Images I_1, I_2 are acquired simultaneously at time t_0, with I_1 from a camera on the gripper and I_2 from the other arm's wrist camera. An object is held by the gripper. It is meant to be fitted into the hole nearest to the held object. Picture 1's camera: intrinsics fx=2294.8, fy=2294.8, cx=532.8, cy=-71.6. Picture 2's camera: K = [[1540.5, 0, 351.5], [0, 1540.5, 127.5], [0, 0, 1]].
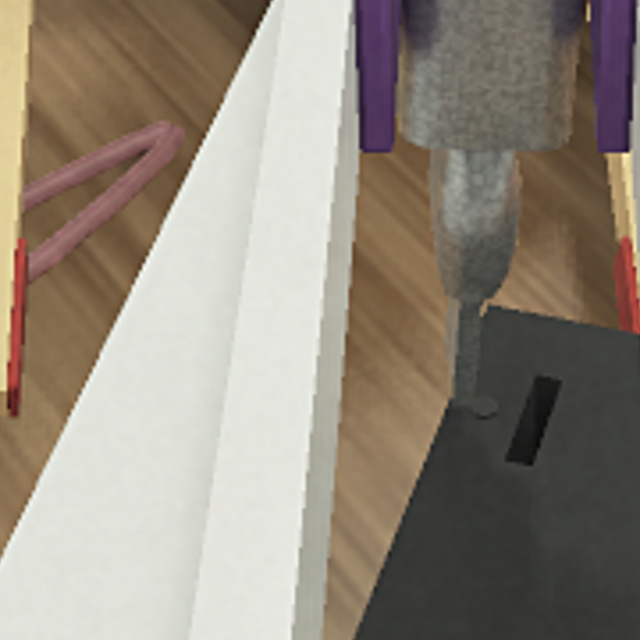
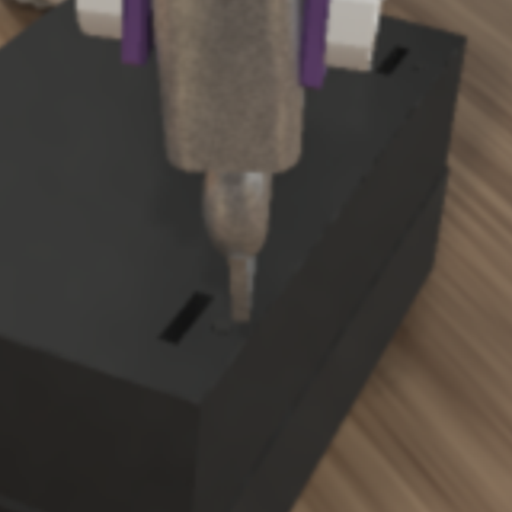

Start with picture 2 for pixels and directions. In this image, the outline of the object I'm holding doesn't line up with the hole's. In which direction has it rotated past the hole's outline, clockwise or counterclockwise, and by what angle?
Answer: Counterclockwise, 20°.

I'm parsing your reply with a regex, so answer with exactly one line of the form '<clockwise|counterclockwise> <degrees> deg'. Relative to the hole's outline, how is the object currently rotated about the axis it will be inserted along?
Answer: counterclockwise 20 deg

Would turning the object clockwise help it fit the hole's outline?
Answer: Yes.

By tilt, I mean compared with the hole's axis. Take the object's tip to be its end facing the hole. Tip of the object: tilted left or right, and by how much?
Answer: Right by 6°

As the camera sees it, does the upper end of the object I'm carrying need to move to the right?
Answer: Yes

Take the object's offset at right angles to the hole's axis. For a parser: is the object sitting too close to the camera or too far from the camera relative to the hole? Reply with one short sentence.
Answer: It is too close to the camera.

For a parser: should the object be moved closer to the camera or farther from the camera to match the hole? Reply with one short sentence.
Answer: It should be moved farther from the camera.

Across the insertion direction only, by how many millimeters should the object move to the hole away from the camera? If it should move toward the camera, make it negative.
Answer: +1 mm

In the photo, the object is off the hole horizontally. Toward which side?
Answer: The right side

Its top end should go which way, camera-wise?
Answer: Away from the camera.

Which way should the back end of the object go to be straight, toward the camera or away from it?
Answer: Away from the camera, by 12°.
